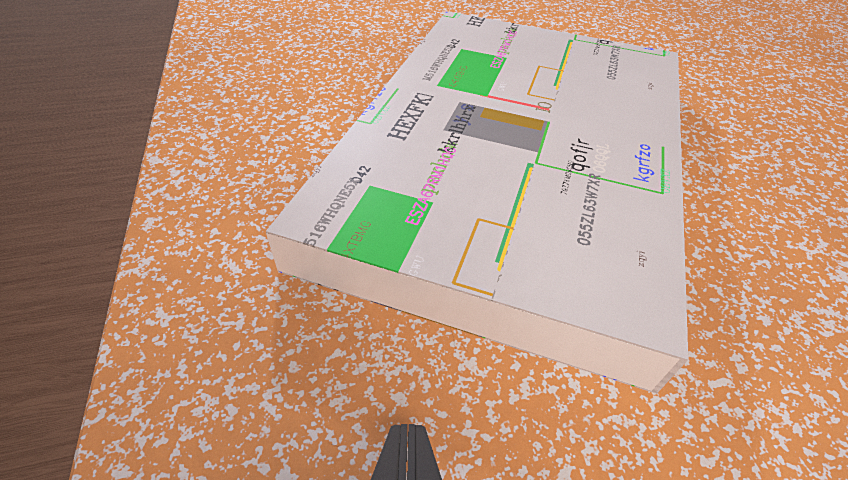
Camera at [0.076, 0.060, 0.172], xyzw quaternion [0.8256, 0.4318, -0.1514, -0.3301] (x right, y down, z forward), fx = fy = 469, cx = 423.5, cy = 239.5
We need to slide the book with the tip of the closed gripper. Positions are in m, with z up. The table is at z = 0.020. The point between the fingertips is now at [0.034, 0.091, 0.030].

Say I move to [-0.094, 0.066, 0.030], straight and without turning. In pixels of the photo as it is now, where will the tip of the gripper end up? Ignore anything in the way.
[190, 215]

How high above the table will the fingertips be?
0.010 m

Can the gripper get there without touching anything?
Yes.

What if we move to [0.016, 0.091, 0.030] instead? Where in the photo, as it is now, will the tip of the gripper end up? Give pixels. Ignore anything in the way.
[377, 386]

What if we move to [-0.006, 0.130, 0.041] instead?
[435, 264]

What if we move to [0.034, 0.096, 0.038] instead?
[422, 410]
